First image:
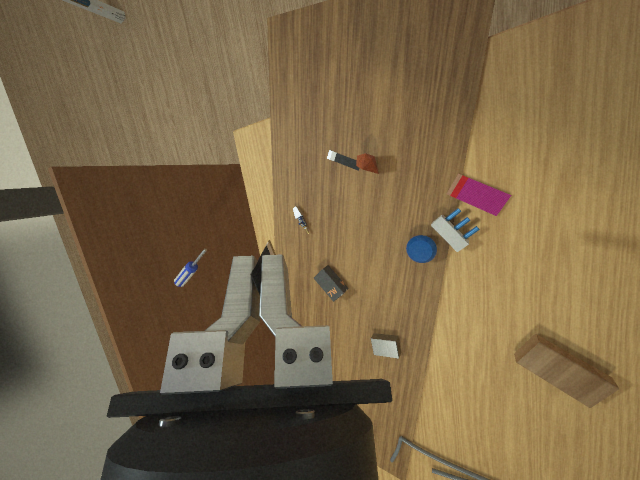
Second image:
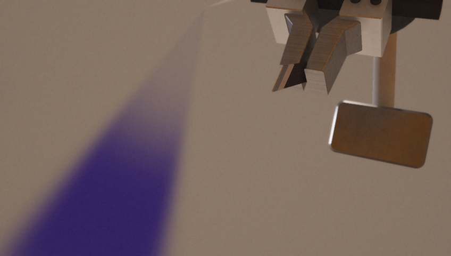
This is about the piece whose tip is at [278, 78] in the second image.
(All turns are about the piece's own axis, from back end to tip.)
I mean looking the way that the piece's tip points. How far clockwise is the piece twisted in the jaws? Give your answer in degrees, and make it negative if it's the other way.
-17
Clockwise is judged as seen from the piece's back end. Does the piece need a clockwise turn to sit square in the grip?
Yes
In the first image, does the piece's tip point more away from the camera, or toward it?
Away
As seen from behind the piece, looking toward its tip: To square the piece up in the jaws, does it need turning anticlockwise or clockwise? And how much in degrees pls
17° clockwise
